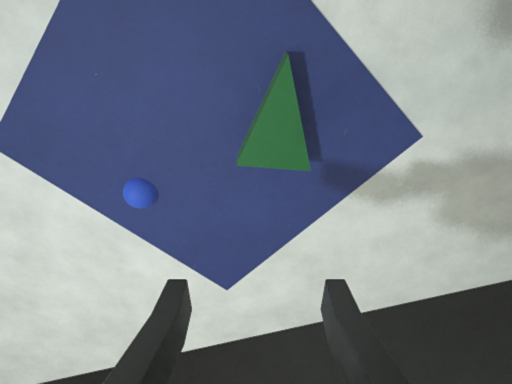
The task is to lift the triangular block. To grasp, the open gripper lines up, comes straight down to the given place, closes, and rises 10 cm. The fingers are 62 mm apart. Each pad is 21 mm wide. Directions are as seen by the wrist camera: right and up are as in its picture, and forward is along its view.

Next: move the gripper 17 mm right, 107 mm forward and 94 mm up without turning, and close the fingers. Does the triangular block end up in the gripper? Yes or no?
No

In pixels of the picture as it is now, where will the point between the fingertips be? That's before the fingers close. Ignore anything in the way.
(276, 137)

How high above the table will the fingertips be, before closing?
33 mm

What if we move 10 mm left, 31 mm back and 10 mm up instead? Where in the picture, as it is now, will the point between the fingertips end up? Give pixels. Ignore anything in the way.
(228, 297)

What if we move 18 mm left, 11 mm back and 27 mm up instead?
(213, 241)

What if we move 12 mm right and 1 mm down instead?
(281, 296)
